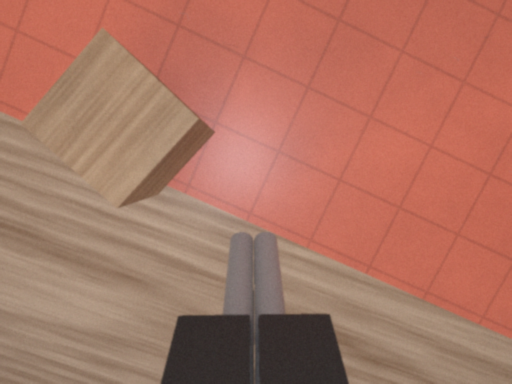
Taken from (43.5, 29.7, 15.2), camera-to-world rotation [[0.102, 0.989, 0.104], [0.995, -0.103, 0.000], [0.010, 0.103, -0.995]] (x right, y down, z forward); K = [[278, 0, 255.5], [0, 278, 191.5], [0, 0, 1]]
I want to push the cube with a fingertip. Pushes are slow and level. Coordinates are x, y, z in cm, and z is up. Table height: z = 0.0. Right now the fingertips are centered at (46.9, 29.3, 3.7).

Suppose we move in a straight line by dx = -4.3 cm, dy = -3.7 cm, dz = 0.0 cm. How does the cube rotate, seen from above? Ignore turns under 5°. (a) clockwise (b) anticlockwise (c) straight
c

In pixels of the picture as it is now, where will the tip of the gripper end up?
(152, 152)

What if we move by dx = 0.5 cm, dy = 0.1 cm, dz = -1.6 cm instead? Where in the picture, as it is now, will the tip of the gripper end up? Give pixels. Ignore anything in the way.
(256, 245)

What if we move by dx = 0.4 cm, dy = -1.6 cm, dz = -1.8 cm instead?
(221, 246)
